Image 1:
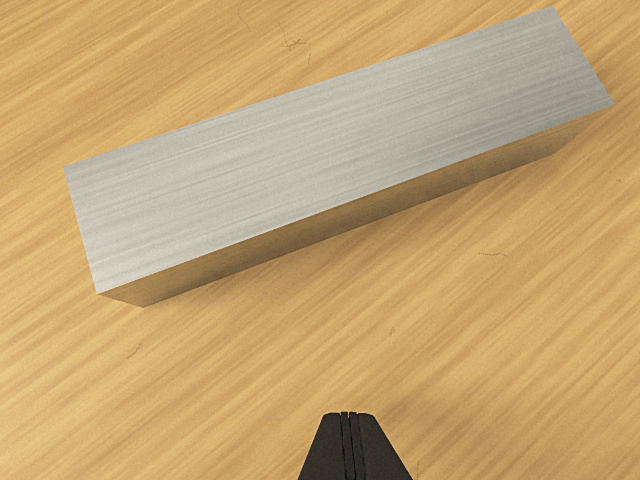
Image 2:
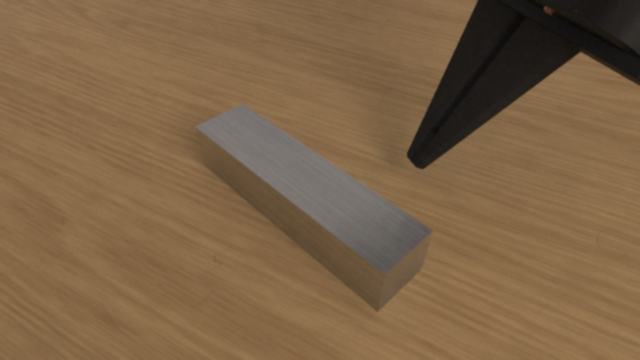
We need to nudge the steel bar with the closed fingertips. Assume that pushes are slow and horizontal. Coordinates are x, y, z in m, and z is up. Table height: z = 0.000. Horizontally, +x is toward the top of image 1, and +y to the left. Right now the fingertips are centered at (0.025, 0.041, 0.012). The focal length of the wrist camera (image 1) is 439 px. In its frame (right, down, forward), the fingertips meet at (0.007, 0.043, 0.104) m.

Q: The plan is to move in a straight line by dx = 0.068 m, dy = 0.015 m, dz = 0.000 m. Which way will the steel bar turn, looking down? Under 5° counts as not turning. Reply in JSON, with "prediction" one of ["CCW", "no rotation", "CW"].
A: {"prediction": "CW"}
